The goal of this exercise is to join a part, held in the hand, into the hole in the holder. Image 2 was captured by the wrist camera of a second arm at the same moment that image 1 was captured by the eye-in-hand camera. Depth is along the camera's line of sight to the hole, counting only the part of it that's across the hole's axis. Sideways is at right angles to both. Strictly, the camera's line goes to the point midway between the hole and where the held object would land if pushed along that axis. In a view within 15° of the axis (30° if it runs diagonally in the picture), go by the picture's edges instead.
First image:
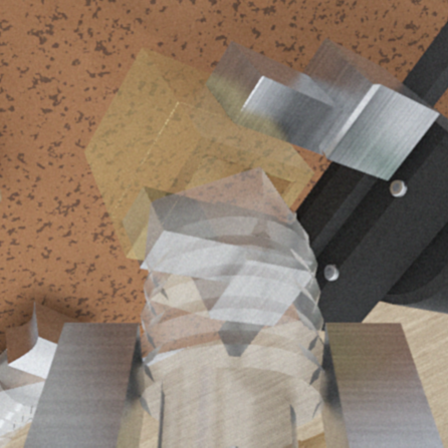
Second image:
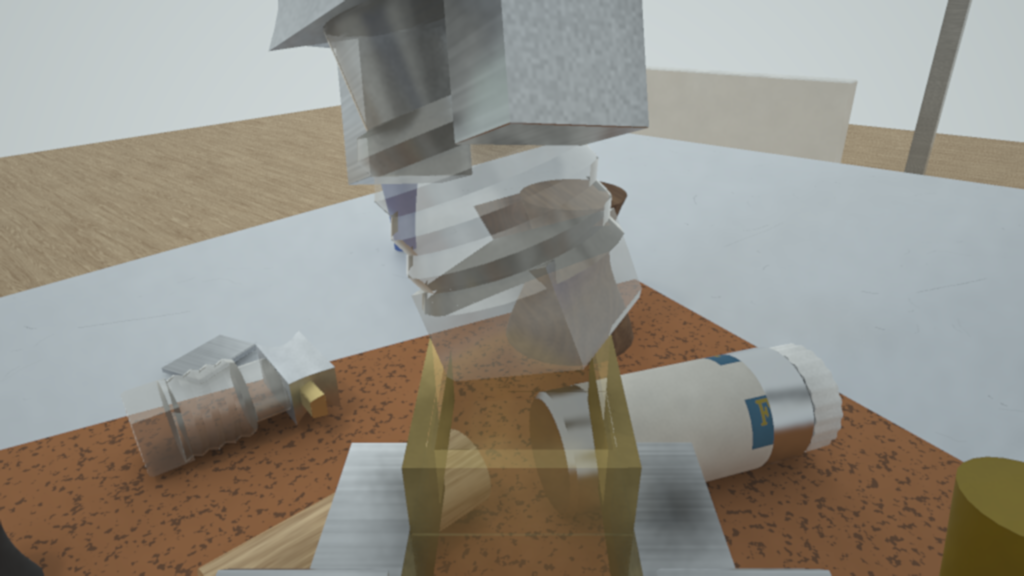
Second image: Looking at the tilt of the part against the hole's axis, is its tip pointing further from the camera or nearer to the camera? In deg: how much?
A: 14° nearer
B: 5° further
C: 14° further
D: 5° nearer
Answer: A

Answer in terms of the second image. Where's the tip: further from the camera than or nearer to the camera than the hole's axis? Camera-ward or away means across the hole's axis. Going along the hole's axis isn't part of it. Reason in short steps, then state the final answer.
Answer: The second image: tip at x=549, y=338, hole at x=521, y=390
The first image: tip at x=231, y=215, hole at x=223, y=214
Let g be the gap along the axis, d the offset away from the second image's camera, and s the offset to the right in the second image
s ≈ 4.7 mm
In the second image it looks 8.7 mm out along the axis: 0.77 g + 0.63 d - 0.02 s = 8.7
In the first image it looks 1.3 mm out along the axis: 0.74 g - 0.56 d - 0.36 s = 1.3
Solving: g = 7.6 mm, d = 4.7 mm
Final answer: further

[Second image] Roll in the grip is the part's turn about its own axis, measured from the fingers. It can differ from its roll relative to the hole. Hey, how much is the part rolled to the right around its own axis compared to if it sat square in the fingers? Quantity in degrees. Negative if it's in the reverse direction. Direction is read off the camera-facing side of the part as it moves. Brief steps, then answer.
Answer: Across its tip, its midline runs from x=493, y=345 to x=614, y=329
Square in the fingers, that would run from x=512, y=331 to x=594, y=346
So it's rolled about 26° to the right
Final answer: 26

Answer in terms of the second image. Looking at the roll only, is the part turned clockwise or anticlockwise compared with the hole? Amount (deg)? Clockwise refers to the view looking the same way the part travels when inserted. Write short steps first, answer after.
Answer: Across its tip, its midline runs from x=493, y=345 to x=614, y=329
Matched to the hole, that would run from x=482, y=360 to x=618, y=314
So it's rolled about 28° clockwise
Final answer: clockwise, 28°
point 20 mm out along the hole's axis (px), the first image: x=259, y=274
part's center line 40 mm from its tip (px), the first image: x=232, y=399
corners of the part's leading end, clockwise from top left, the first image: x=155, y=199, x=260, y=166, x=304, y=230, x=208, y=256
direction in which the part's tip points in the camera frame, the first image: [0.01, -0.74, 0.67]
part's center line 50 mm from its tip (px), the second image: x=433, y=41
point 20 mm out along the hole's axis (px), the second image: x=520, y=287
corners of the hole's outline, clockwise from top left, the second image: x=450, y=345, x=590, y=345, x=608, y=446, x=434, y=446
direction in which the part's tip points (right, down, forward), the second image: [0.36, 0.90, 0.25]
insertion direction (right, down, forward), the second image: [0.01, 0.87, 0.49]
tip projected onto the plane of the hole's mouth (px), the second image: x=548, y=373
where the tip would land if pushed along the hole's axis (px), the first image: x=218, y=194

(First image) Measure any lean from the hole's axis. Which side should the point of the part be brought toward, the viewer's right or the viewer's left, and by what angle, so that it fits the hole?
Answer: The viewer's left, 25°

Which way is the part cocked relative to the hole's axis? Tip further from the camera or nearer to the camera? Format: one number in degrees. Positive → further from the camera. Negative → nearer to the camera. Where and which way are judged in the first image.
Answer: 0
